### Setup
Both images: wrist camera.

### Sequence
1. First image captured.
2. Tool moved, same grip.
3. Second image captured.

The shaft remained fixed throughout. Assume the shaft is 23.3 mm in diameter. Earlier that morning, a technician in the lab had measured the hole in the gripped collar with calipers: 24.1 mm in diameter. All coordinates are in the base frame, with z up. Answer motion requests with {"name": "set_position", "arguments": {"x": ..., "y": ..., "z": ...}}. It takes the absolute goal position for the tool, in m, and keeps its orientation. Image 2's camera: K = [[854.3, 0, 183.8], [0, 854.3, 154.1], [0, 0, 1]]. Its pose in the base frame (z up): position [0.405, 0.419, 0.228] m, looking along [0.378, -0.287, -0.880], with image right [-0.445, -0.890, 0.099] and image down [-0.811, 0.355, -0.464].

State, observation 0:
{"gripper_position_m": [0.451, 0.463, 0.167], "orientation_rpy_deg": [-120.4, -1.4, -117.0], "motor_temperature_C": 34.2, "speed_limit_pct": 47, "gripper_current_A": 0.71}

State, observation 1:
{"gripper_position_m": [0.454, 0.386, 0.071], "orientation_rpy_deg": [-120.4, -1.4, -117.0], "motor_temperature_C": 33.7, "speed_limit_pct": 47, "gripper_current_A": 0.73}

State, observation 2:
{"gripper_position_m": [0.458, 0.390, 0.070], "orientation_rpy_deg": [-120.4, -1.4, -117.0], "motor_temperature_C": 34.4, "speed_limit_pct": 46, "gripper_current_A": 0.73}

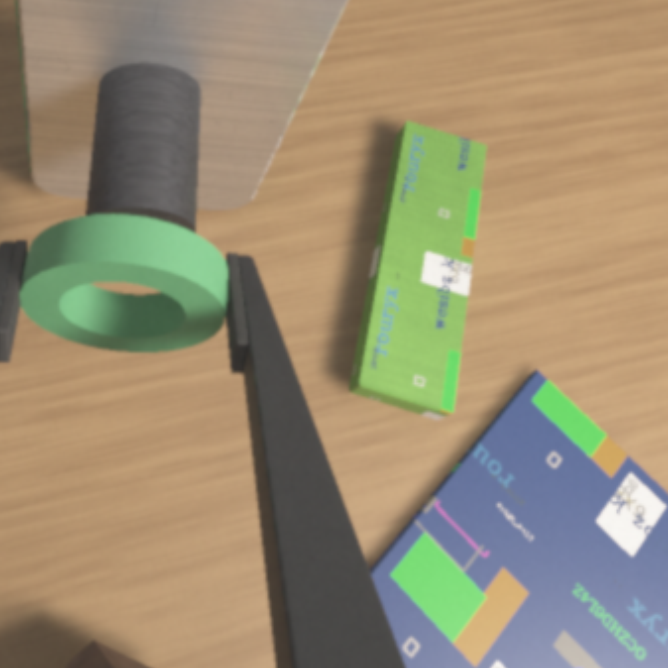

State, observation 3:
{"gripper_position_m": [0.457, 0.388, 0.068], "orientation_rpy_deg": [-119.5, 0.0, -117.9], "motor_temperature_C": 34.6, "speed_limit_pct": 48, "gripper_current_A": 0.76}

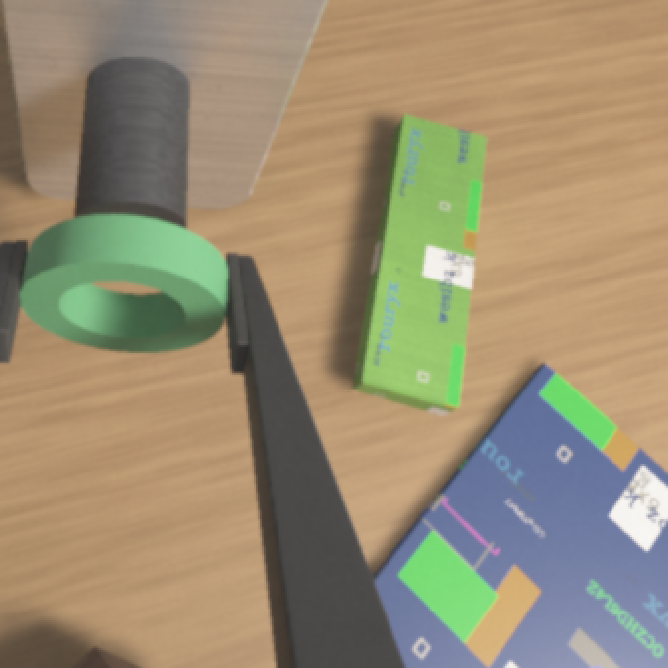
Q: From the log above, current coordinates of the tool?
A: [0.457, 0.388, 0.068]

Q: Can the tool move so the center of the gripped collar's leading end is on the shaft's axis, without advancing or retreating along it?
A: {"name": "set_position", "arguments": {"x": 0.457, "y": 0.388, "z": 0.064}}

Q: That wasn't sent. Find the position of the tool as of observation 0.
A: [0.451, 0.463, 0.167]
